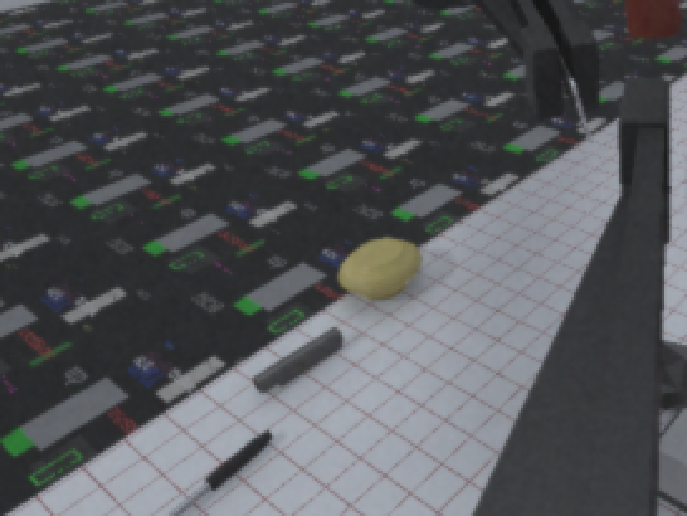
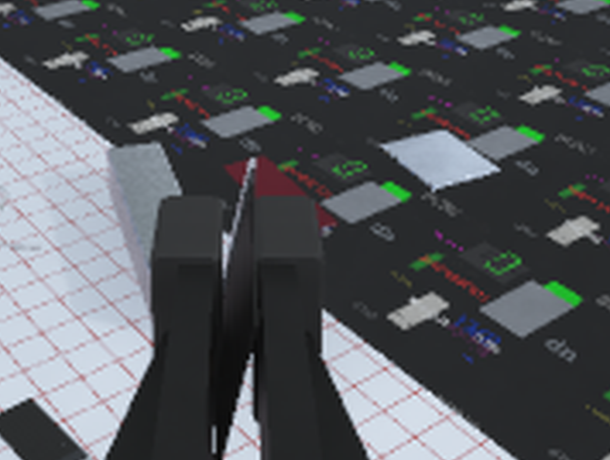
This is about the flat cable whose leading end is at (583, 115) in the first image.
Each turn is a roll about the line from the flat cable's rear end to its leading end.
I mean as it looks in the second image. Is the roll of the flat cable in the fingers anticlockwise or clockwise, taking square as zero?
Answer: Clockwise
